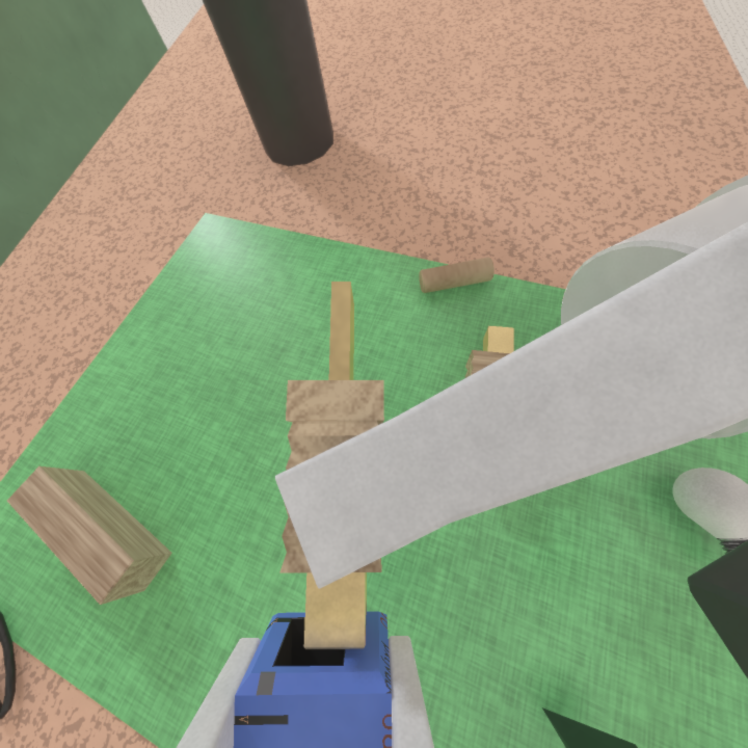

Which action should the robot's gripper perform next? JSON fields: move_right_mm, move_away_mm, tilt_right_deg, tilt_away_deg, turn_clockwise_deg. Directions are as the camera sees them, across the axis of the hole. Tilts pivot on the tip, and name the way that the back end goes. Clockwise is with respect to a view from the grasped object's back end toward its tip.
{"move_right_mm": -5.6, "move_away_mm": 0.4, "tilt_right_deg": -2, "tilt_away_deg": -7, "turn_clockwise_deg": 0}

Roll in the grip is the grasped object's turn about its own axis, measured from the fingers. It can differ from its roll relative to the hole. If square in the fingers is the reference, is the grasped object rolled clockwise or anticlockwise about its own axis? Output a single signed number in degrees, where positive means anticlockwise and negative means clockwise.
0

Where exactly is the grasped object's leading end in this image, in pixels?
(337, 632)

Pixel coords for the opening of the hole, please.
(314, 639)

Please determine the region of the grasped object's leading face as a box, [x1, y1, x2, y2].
[305, 617, 365, 649]

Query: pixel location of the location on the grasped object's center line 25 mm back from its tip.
(339, 521)

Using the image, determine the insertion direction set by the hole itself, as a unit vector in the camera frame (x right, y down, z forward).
[0.02, 1.00, -0.09]

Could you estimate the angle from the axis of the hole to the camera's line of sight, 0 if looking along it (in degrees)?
55

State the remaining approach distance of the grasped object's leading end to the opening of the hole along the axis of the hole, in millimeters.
1.2 mm

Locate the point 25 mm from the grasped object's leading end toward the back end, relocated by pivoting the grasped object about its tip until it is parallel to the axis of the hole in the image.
(337, 525)

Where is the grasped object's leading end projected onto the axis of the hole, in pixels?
(314, 633)

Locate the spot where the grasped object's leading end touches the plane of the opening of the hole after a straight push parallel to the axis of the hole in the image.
(337, 637)
